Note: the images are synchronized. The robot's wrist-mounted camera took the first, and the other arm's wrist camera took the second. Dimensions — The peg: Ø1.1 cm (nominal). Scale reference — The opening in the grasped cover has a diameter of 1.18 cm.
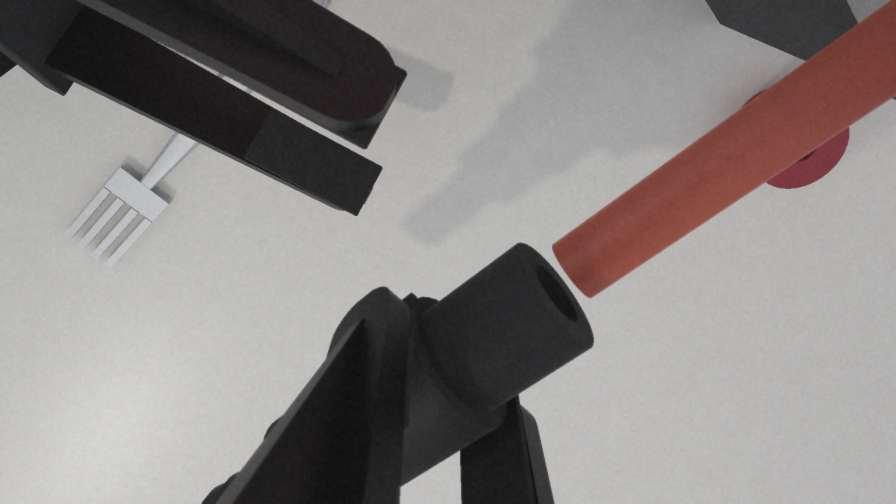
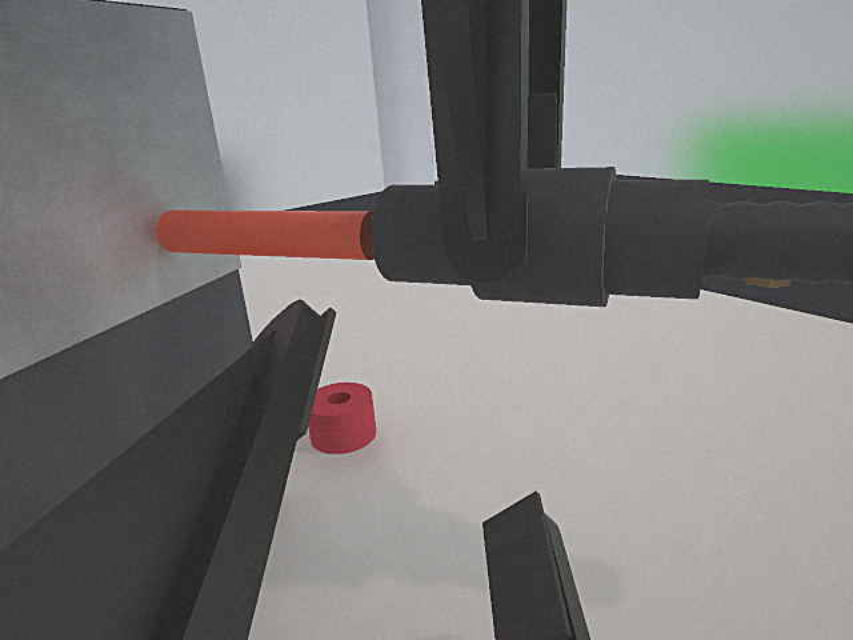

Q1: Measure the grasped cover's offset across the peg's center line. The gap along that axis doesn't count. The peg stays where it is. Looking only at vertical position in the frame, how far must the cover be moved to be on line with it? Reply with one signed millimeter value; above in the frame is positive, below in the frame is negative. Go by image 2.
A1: -1 mm
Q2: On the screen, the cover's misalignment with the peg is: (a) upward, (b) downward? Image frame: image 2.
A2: (a) upward
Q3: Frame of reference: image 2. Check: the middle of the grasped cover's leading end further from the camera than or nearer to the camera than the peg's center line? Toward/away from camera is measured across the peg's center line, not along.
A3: Further
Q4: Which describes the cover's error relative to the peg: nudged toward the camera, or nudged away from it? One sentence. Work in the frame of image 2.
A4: It's nudged away from the camera.
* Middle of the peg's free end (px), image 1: (572, 270)
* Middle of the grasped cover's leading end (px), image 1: (556, 292)
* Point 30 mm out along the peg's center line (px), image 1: (438, 363)
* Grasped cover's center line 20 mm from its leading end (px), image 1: (467, 354)
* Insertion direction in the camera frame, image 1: [0.75, -0.58, -0.33]
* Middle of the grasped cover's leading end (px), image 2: (392, 233)
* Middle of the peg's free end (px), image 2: (371, 235)
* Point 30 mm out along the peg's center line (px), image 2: (500, 238)
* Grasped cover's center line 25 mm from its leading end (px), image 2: (500, 235)
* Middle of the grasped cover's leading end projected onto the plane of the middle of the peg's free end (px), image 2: (374, 233)
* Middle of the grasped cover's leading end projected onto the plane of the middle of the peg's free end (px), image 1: (578, 277)
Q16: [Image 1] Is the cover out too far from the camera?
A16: Yes
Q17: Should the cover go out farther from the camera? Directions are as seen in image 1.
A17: No
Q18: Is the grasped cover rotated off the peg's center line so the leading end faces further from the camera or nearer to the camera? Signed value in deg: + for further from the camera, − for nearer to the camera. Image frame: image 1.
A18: 0
